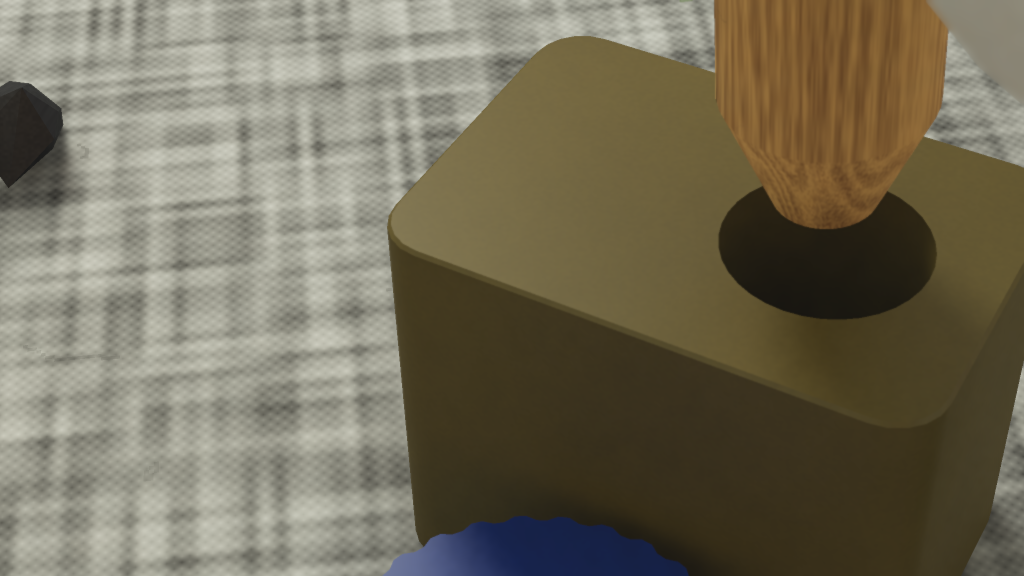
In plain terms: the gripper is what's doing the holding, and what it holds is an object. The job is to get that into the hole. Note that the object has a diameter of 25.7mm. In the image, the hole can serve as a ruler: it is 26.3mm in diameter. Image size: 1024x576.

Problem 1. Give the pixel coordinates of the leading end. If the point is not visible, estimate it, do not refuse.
(825, 193)
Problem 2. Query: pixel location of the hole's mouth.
(826, 244)
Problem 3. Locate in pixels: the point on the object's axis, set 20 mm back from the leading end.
(829, 58)
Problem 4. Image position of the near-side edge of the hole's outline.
(818, 318)
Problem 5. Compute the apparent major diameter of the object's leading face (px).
109 px
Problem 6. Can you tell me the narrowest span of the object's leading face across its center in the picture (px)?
69 px
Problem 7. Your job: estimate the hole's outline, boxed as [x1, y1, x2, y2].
[718, 175, 936, 319]
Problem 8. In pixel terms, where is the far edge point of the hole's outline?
(834, 176)
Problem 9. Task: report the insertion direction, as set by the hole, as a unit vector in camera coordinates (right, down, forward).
[0.03, 0.73, 0.68]
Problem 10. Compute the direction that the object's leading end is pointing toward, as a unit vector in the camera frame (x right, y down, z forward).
[0.09, 0.73, 0.68]
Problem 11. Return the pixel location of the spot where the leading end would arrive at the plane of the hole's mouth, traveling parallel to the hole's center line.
(820, 232)
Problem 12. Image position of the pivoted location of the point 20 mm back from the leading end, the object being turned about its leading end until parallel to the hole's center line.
(839, 57)
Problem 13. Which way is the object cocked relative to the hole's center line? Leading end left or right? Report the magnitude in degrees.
right, 3 degrees
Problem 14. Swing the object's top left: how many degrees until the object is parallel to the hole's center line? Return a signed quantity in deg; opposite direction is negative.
-3
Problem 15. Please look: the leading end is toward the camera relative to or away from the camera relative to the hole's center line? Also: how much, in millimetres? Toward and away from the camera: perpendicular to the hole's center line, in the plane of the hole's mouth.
away, 2.0 mm
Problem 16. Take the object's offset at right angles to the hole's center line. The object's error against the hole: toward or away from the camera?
Away
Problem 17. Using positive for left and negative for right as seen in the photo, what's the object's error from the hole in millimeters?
+0.9 mm
